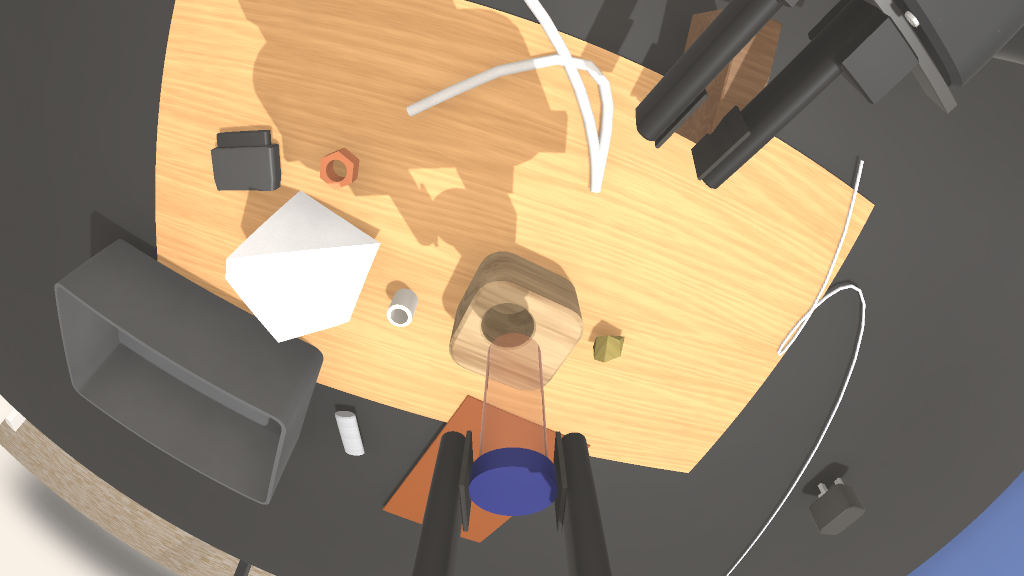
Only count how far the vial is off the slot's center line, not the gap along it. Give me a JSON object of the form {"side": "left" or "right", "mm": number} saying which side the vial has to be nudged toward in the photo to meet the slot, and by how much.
{"side": "left", "mm": 3.1}
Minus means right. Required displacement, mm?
3.1 mm
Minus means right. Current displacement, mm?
-3.1 mm
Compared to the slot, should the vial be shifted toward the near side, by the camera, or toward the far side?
Toward the far side, 2.2 mm.
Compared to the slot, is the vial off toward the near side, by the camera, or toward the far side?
Toward the near side, 2.2 mm.
